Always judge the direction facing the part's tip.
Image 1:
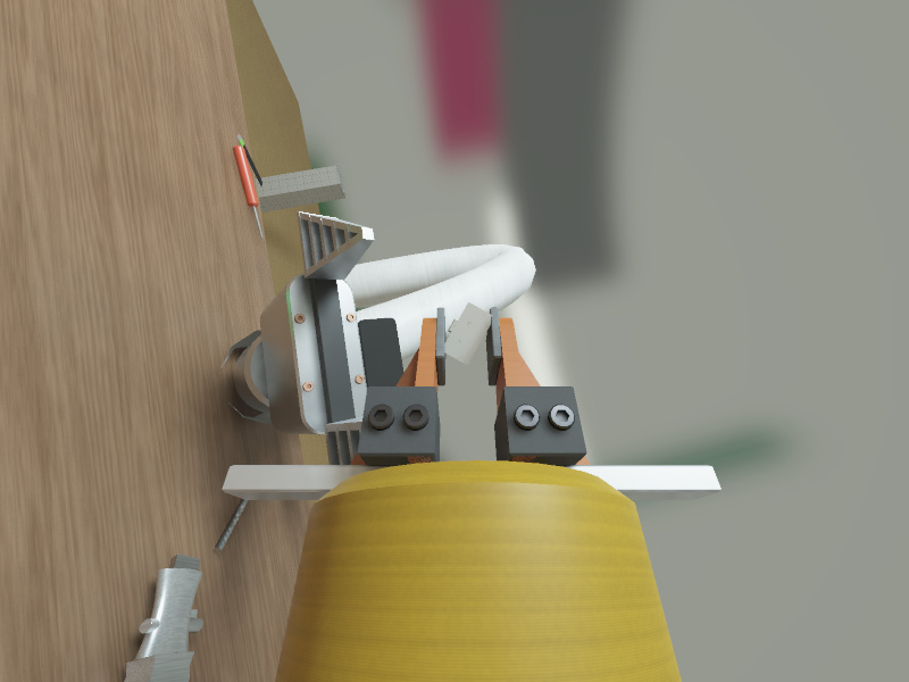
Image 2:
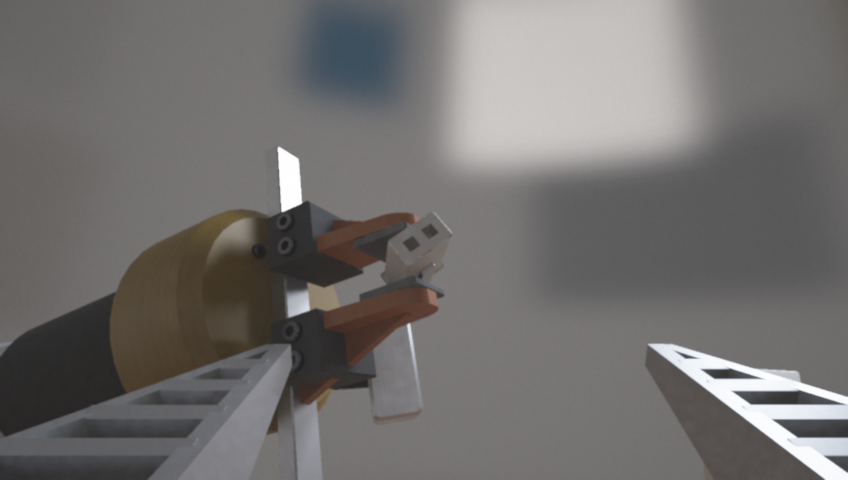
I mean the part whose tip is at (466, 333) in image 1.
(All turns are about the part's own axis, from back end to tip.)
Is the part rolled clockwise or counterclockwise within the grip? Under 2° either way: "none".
counterclockwise

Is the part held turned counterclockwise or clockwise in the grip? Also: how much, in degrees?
29° counterclockwise

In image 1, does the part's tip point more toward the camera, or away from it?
away
